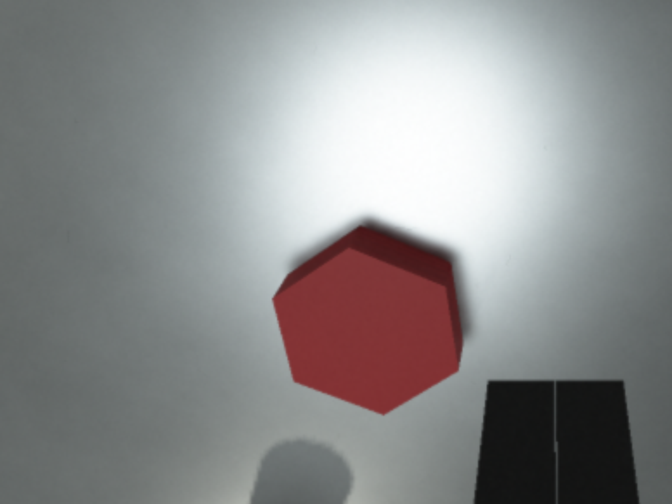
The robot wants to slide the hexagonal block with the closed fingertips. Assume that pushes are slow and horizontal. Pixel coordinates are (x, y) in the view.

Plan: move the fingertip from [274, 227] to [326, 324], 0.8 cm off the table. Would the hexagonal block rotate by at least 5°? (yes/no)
yes
